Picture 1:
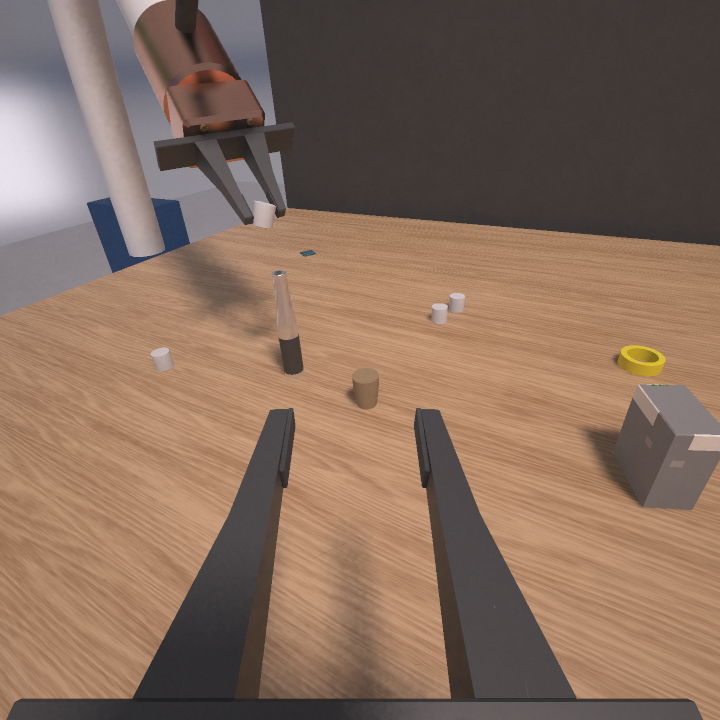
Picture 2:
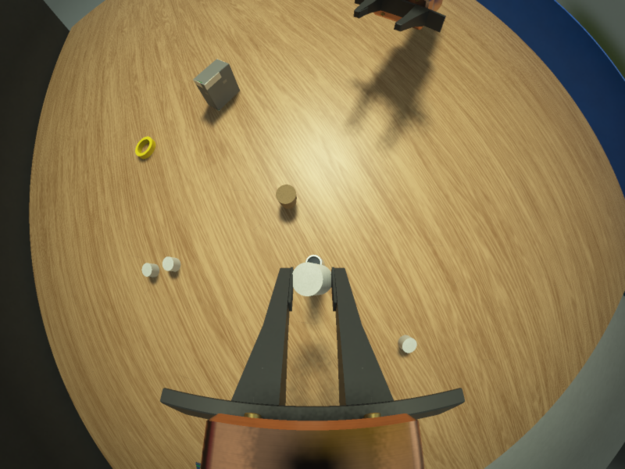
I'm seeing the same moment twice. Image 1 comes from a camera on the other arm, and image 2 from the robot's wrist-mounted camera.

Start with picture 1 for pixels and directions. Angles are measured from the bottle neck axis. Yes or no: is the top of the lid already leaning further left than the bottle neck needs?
no
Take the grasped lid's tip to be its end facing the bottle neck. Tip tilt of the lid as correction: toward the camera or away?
As correction, the tip should be tilted 6° away from the camera.
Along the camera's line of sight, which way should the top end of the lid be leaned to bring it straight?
Toward the camera
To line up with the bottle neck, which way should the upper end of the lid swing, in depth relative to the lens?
Toward the lens
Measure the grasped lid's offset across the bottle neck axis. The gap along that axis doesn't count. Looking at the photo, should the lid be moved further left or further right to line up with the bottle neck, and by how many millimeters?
Further right, 6.8 mm
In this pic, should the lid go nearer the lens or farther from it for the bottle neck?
Nearer
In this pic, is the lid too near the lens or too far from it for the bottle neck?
Too far
